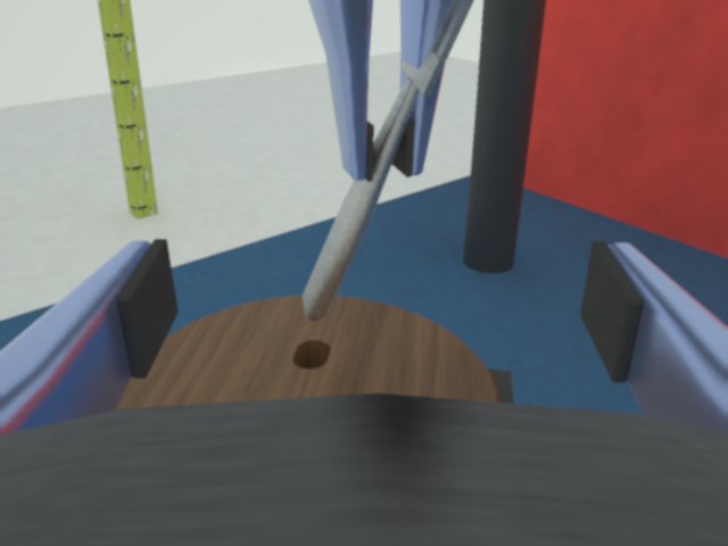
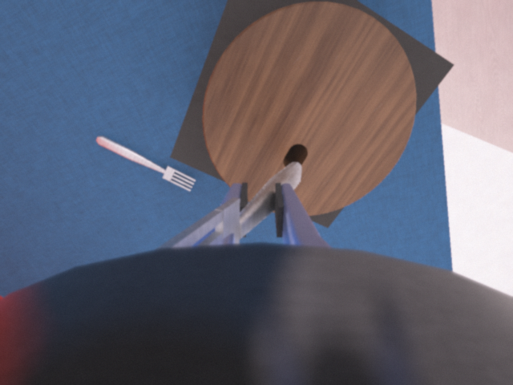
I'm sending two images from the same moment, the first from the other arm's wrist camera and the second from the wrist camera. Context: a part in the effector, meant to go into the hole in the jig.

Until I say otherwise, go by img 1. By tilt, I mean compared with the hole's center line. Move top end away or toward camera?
away
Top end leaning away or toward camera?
toward
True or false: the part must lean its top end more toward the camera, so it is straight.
False
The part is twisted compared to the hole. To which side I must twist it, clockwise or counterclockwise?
Clockwise
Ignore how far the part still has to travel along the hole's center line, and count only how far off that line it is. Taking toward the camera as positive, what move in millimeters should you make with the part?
4 mm
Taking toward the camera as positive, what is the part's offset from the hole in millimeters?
-4 mm
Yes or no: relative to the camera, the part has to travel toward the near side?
Yes
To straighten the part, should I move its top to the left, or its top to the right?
Top to the left
